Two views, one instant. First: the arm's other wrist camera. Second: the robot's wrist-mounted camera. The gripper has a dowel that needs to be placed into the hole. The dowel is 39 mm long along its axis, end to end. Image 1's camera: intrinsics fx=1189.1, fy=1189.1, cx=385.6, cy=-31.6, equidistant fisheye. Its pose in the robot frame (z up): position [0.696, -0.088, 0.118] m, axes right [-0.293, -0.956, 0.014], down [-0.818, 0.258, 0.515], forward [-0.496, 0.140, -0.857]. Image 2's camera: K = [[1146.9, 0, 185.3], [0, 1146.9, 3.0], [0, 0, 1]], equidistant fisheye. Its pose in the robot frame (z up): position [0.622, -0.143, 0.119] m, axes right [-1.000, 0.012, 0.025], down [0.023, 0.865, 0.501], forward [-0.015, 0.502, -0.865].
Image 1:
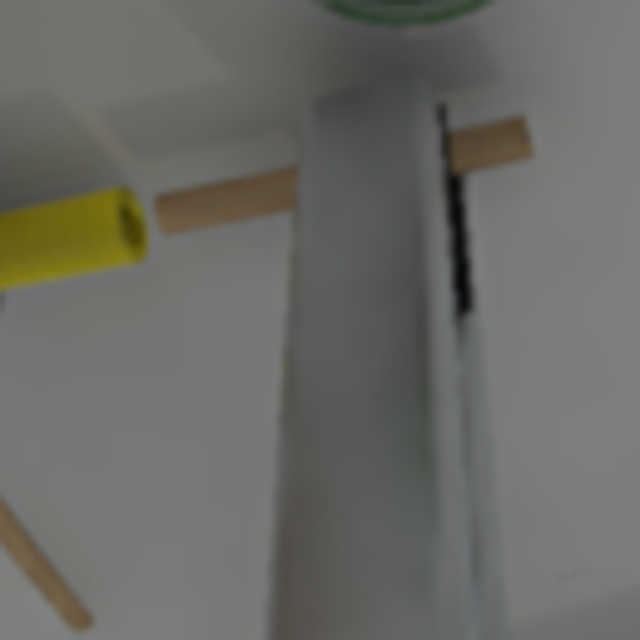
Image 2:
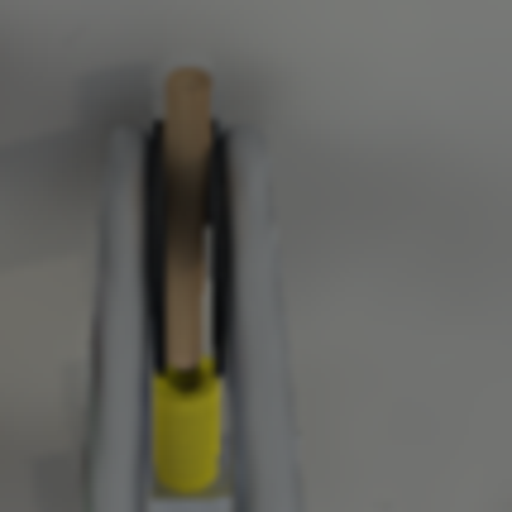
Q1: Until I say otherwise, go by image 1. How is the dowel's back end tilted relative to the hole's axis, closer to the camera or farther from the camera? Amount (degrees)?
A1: farther, 1 degree
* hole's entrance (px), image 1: [132, 224]
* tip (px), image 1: [162, 214]
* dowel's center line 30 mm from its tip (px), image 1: [442, 156]
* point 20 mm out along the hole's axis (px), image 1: [311, 184]
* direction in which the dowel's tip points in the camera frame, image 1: [-0.96, 0.24, 0.13]
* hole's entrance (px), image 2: [184, 375]
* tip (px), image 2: [183, 353]
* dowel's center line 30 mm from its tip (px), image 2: [187, 152]
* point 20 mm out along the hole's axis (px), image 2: [182, 253]
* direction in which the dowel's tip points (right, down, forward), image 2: [-0.02, 0.87, 0.50]
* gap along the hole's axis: 3.5 mm
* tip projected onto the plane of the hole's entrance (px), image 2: [183, 373]
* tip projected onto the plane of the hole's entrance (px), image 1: [132, 221]
